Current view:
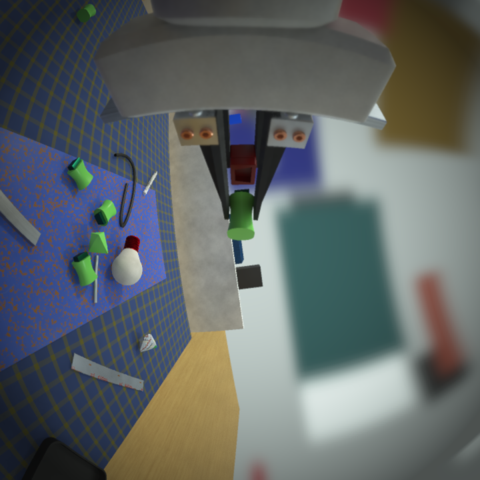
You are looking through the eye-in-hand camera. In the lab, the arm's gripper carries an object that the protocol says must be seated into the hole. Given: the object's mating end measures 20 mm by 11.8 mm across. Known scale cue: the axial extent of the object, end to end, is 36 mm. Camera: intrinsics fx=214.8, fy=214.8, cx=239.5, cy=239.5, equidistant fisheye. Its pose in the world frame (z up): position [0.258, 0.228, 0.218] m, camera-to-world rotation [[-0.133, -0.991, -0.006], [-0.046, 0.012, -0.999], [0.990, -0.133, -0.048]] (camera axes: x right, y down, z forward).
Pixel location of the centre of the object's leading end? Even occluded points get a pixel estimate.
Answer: [241, 194]
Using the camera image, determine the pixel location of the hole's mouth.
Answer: [243, 175]
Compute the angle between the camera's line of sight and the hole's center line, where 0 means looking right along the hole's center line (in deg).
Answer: 54°
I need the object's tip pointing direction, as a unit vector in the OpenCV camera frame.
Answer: [0.02, -0.95, 0.30]
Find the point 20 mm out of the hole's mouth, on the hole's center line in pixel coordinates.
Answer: [243, 194]
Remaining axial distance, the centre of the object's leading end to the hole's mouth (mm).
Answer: 17.6 mm
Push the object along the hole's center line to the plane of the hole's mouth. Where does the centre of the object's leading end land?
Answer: [241, 177]
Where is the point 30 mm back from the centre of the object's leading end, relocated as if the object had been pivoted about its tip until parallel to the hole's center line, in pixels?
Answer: [242, 227]
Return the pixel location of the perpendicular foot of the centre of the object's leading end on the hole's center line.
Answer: [243, 192]
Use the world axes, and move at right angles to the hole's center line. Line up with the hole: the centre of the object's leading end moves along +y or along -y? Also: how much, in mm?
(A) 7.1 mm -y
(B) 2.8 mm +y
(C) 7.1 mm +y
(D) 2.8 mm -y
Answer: B
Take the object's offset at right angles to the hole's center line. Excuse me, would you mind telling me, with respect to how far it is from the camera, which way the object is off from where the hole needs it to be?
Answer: Too far from the camera
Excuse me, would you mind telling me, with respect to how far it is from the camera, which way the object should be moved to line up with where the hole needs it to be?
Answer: Nearer the camera
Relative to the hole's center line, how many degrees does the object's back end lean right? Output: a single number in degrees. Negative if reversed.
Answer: -3
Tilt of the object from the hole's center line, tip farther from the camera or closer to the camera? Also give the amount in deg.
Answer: closer, 1°
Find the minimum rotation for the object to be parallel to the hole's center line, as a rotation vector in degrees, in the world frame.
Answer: [1, 2, -1]
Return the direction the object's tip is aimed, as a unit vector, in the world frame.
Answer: [0.94, -0.31, 0.13]
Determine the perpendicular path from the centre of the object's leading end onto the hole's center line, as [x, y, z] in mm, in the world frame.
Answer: [0.8, 2.8, 1.8]
